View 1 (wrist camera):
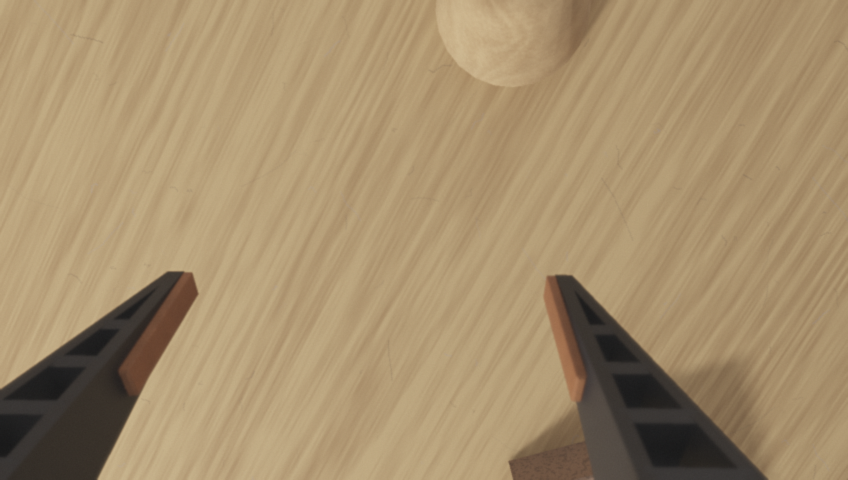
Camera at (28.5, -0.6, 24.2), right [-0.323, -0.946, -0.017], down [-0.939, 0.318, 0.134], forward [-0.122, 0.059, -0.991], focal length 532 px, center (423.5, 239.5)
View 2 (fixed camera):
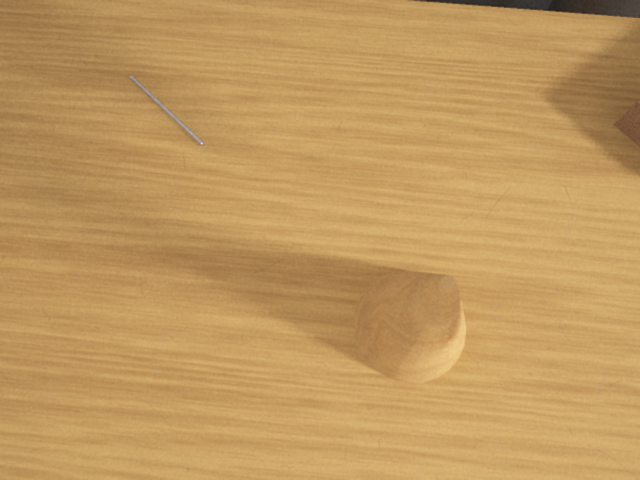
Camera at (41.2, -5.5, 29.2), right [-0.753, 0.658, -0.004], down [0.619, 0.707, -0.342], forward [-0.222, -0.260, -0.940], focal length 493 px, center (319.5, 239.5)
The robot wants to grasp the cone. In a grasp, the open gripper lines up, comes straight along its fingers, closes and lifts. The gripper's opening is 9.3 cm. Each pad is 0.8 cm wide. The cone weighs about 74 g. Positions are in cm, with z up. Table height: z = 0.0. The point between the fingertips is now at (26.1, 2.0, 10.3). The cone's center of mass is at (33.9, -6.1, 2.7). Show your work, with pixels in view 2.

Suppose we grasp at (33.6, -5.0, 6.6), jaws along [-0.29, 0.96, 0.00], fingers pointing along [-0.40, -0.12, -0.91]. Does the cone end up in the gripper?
Open fingertips: (365, 261) and (546, 367)
Their height above the table: 6.6 cm
Way in: clear.
The fingers overlap it by 2.1 cm from their tips.
Width at the pads: 2.4 cm
Once gripped, the pads press on it about 20° from head-on.
Weight: about 74 g
Center of mass: (417, 316)
The pads can hold that.
Answer: Yes.
